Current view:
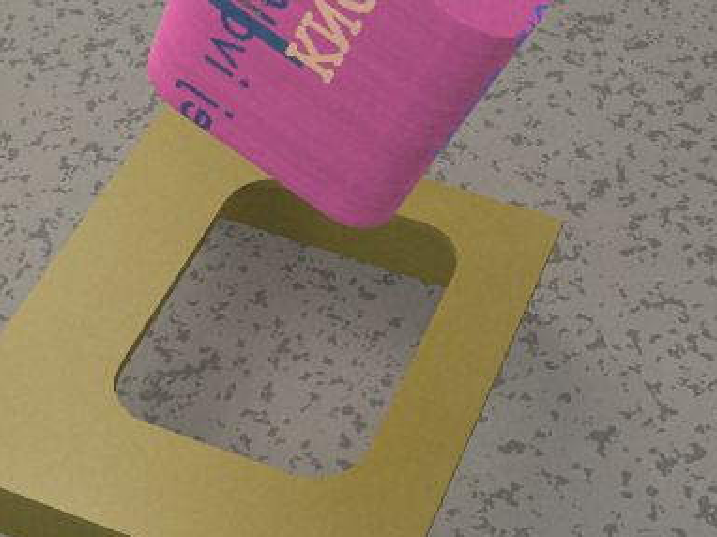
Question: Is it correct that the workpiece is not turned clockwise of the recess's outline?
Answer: No
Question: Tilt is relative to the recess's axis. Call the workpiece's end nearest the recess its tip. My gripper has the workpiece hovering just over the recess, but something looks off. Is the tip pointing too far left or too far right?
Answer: Too far left.
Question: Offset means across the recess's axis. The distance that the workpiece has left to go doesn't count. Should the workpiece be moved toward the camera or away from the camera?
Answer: toward the camera
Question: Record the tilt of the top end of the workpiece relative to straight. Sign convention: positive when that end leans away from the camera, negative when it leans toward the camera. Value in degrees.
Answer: -10°
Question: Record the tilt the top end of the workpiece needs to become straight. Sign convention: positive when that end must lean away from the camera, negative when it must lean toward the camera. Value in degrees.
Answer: 10°
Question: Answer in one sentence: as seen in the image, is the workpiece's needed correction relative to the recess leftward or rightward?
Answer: Its needed correction is leftward.
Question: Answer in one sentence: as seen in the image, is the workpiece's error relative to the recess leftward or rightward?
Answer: Its error is rightward.
